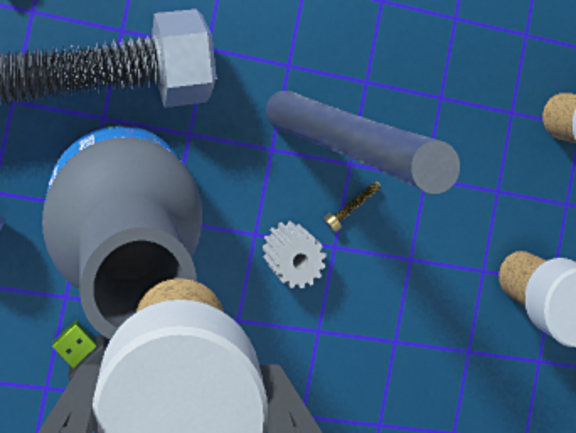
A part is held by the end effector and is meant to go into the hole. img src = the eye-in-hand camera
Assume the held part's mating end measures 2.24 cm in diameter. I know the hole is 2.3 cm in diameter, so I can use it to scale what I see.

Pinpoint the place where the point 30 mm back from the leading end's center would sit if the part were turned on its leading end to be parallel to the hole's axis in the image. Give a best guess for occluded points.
[207, 404]

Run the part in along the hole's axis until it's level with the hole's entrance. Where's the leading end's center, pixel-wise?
[171, 298]

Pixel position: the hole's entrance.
[139, 286]

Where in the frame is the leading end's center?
[180, 324]

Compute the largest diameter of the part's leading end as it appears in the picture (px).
91 px

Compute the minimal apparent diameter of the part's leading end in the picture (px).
90 px

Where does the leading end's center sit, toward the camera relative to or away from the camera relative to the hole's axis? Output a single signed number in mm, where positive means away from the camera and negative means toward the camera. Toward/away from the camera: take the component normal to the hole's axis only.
5.9

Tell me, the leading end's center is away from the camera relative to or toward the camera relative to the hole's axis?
Away

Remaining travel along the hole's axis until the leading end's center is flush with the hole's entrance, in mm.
13.3 mm

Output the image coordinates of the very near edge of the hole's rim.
[126, 242]
